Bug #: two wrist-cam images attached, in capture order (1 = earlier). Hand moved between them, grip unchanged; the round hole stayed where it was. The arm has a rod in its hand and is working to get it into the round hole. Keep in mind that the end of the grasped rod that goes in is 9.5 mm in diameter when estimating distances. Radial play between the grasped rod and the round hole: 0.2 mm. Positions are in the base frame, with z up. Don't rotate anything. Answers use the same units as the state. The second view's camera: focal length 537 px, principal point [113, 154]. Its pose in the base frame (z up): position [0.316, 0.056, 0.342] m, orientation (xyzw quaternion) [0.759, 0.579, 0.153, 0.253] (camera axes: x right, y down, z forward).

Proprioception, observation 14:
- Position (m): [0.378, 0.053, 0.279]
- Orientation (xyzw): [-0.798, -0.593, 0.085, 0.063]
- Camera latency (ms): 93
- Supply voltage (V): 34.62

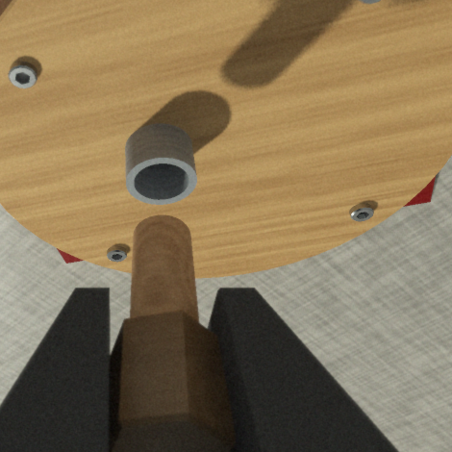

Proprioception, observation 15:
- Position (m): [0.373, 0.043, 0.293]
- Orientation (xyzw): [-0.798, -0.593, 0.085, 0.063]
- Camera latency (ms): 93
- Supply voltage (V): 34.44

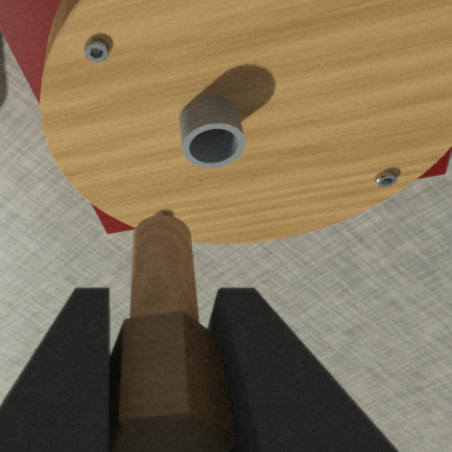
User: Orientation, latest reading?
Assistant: [-0.798, -0.593, 0.085, 0.063]
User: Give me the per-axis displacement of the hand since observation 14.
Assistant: [-0.005, -0.010, 0.014]
